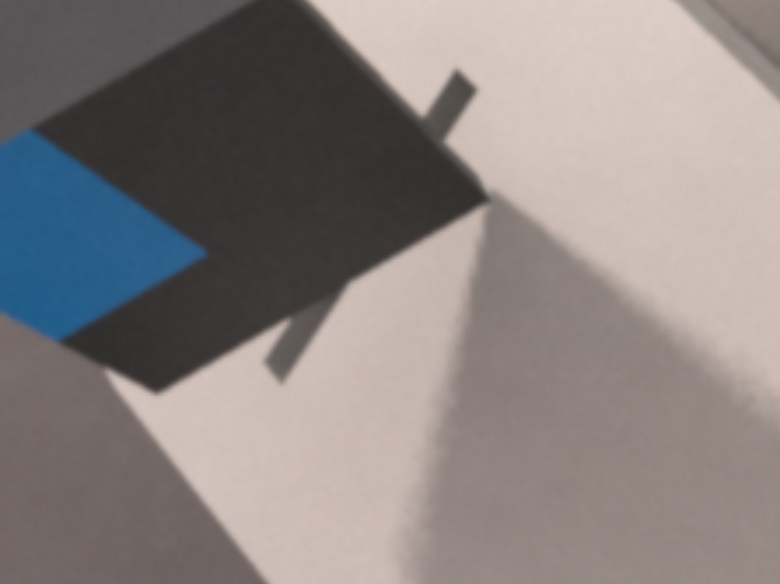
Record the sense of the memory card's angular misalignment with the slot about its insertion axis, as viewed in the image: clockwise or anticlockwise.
clockwise

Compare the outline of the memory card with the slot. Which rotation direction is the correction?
Counterclockwise

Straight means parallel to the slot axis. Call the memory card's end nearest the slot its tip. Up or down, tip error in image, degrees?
Down 17.0°

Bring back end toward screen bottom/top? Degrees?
Toward screen bottom, 17.0°

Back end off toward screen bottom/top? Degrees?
Toward screen top, 17.0°

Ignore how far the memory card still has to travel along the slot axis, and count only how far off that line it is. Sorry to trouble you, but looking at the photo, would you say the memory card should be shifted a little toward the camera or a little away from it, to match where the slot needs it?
away

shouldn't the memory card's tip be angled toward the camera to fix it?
yes

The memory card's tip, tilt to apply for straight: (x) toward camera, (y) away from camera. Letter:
x

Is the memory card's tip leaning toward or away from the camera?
It's leaning away from the camera.

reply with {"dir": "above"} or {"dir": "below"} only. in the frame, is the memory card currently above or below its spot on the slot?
{"dir": "below"}
